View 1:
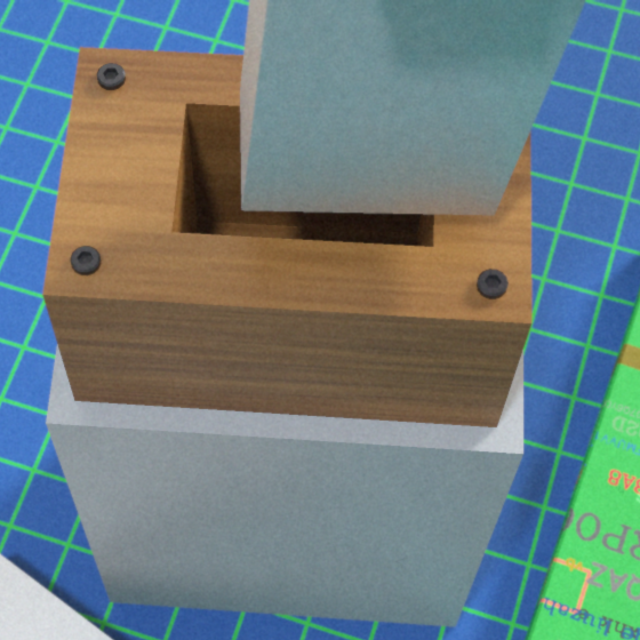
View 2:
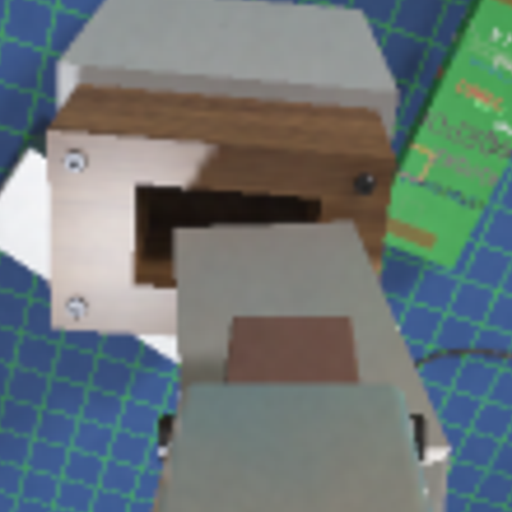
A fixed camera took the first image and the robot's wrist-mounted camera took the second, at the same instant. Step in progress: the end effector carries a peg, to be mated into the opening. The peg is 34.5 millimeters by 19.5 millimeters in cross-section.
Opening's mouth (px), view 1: x=306, y=173
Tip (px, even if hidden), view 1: x=364, y=156
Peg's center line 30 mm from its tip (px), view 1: x=397, y=25
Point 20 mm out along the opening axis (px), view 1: x=308, y=93
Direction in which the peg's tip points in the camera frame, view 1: [-0.05, 0.43, 0.90]
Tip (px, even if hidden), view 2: x=264, y=269
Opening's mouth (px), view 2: x=225, y=243
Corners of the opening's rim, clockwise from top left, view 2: x=135, y=183, x=321, y=198, x=310, y=298, x=133, y=286
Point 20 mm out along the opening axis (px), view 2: x=222, y=282
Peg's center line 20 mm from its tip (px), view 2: x=273, y=313
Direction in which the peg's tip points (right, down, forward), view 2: [-0.11, -0.50, 0.86]
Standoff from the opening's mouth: 8.0 mm
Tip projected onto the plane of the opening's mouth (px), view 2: x=264, y=253
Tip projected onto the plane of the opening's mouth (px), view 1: x=361, y=186
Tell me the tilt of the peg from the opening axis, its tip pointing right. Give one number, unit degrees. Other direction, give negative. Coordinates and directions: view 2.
-5
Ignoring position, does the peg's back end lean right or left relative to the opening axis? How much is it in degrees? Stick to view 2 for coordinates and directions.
Right, 5°
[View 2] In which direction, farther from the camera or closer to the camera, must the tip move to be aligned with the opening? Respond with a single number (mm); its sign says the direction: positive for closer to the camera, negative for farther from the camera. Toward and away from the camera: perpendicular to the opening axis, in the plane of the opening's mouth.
1.9
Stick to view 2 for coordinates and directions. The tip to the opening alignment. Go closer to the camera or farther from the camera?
Closer
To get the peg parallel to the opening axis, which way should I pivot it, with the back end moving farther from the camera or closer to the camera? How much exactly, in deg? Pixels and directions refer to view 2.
0°
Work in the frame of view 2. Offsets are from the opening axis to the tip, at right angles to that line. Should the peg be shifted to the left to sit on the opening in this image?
Yes
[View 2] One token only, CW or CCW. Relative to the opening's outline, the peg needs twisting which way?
CW
